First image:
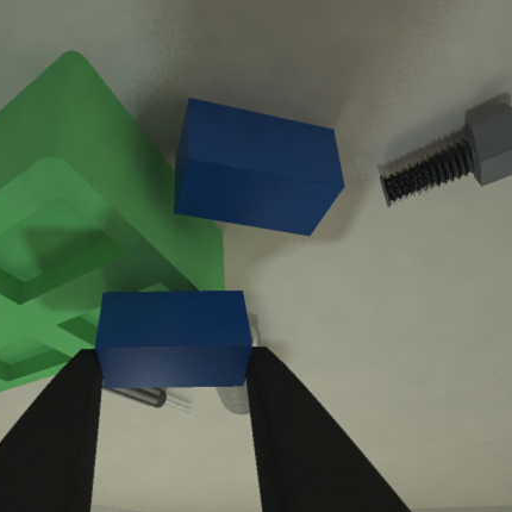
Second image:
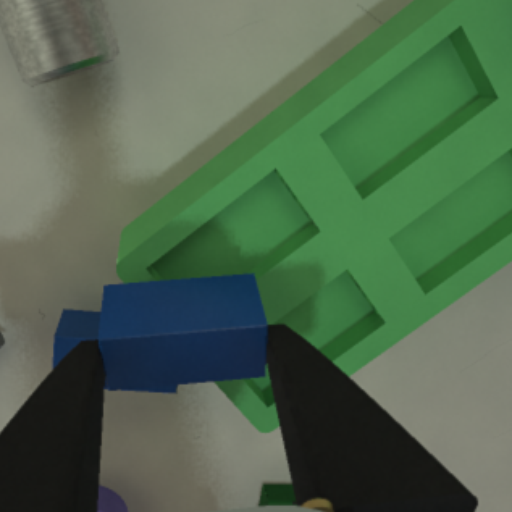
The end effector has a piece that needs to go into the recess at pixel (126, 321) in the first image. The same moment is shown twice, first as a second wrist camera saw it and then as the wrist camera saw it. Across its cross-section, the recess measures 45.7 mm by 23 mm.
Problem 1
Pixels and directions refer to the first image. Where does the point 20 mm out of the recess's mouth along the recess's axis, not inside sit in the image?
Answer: (122, 374)
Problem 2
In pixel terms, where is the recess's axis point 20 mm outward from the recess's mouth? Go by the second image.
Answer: (246, 273)
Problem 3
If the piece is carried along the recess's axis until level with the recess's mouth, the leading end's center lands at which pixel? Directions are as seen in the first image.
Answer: (173, 300)
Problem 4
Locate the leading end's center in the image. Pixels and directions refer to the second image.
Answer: (181, 304)
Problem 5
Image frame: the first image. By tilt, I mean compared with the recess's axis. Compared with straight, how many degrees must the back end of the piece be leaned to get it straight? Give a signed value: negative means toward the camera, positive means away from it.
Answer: +16°
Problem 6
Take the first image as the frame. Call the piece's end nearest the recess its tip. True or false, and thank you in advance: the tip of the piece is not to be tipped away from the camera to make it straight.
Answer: True
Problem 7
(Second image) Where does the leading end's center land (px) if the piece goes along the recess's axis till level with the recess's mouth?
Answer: (180, 297)
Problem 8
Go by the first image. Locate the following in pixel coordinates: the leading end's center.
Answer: (173, 313)
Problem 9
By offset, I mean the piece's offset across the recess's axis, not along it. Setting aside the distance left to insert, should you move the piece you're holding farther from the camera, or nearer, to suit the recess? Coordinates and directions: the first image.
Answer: Farther
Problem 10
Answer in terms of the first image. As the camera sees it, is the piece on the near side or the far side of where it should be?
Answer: the near side
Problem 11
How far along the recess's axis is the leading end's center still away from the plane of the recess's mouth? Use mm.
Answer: 4.9 mm
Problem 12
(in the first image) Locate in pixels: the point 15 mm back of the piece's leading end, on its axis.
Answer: (173, 349)
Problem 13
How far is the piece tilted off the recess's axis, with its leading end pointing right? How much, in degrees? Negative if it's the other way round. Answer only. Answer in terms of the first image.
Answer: -1
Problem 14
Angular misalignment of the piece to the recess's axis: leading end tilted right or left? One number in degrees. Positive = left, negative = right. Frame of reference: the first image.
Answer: 1
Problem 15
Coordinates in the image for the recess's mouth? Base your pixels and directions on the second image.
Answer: (234, 249)
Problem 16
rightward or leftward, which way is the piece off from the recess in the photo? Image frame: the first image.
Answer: rightward
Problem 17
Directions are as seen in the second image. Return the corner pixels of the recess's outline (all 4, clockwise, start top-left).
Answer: (145, 268), (275, 168), (320, 231), (195, 325)
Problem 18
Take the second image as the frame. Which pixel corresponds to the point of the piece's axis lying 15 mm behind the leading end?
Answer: (184, 340)
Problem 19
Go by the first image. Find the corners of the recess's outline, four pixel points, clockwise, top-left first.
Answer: (55, 325), (160, 282), (201, 317), (101, 350)
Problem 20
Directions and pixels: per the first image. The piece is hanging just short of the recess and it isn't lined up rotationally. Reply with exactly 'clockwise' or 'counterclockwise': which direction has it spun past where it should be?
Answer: clockwise
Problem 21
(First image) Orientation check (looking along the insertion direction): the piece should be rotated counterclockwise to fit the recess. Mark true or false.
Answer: True
